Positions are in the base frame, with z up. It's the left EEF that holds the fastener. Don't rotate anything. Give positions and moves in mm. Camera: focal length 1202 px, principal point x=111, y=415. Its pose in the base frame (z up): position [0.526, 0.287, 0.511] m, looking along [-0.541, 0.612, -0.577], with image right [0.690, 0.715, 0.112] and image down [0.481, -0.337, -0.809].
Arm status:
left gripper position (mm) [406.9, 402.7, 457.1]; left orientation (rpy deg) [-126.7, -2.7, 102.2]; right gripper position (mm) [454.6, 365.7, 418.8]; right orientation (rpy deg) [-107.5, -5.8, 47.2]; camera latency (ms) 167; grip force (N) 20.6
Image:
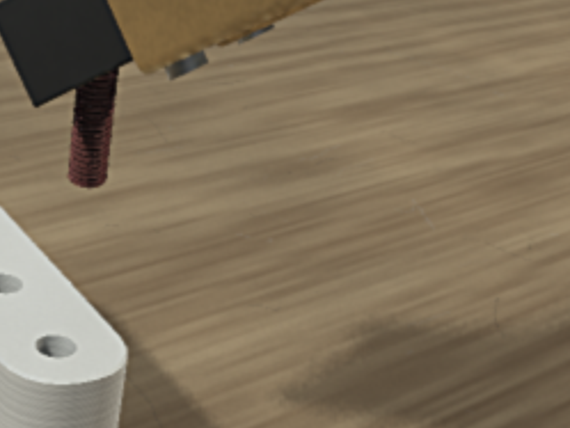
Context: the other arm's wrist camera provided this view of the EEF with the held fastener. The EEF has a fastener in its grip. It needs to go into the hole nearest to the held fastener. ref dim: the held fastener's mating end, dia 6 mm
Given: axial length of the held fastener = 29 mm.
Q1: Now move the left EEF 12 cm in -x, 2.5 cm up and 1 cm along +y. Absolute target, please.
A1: [286.9, 412.7, 482.1]

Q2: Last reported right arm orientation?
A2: [-107.5, -5.8, 47.2]

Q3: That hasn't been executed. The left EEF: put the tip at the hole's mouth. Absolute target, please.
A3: [407.8, 398.9, 429.4]
